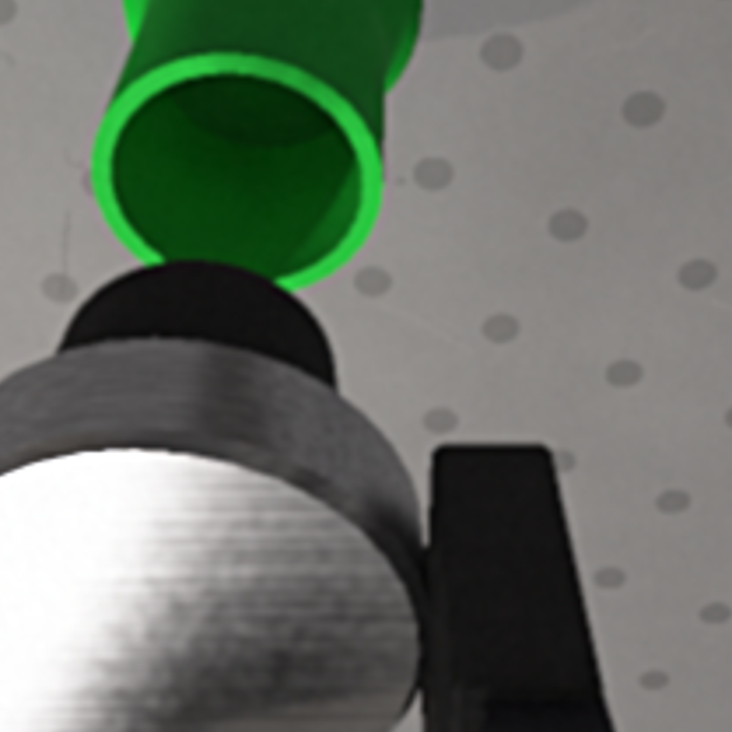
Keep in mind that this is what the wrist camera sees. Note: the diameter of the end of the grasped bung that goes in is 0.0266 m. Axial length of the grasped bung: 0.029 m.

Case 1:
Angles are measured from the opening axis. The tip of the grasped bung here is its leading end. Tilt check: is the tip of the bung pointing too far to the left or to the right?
left
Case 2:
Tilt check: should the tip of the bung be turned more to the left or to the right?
right
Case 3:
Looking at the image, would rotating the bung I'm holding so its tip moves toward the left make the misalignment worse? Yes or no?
Yes
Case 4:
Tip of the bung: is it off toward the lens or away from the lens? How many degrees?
Away from the lens, 4°
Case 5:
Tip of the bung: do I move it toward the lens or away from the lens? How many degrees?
Toward the lens, 4°
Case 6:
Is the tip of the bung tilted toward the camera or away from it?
away
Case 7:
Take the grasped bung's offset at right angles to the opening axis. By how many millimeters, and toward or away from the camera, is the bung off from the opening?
1.1 mm away from the camera.
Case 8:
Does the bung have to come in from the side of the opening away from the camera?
Yes
